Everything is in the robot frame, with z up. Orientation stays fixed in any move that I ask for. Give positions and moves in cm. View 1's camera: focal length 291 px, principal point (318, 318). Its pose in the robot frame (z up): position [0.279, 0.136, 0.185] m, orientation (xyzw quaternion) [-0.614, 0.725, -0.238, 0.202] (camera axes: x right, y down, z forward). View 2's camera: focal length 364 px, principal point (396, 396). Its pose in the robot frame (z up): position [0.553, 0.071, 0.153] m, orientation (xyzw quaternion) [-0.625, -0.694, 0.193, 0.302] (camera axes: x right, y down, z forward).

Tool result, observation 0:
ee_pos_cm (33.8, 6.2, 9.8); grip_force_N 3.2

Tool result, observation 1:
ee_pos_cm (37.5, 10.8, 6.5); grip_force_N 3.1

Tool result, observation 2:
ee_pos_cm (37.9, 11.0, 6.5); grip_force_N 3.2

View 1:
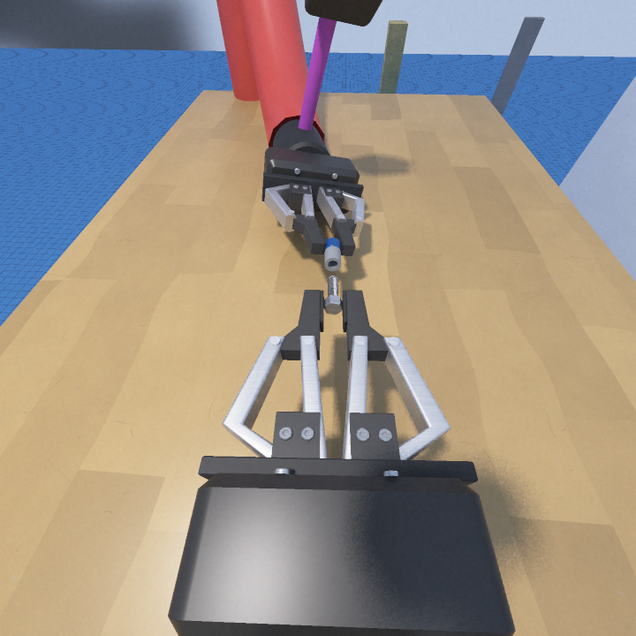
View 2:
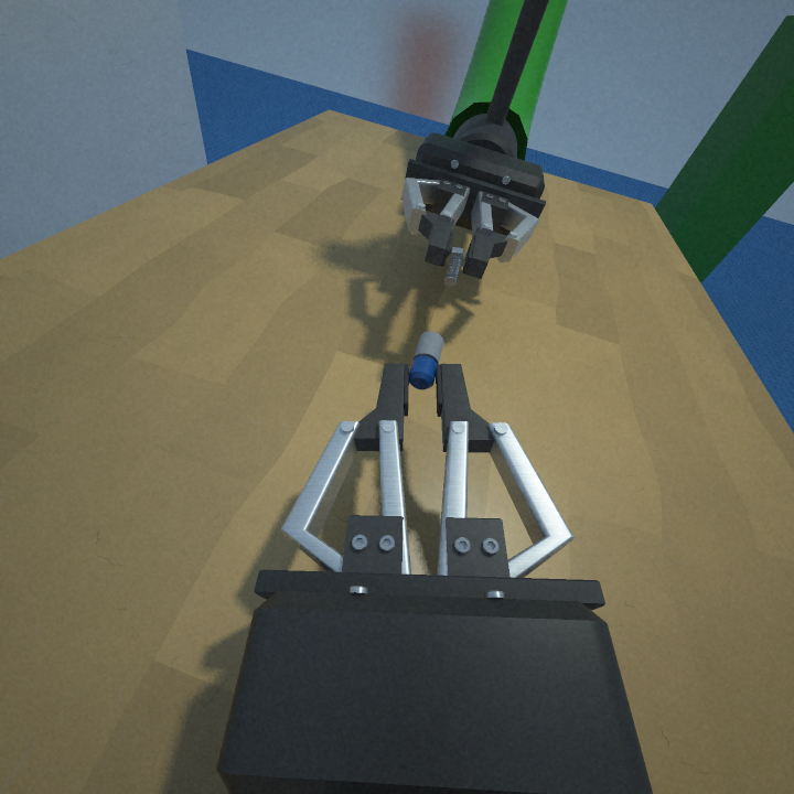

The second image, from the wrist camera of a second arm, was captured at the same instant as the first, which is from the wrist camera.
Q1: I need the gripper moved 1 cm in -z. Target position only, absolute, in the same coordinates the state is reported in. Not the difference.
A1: (37.9, 11.0, 5.5)
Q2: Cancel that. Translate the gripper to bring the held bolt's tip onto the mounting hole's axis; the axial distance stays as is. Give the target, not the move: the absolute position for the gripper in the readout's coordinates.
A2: (37.8, 10.9, 5.3)
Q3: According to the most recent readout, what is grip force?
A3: 3.2 N
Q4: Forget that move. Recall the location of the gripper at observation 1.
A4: (37.5, 10.8, 6.5)
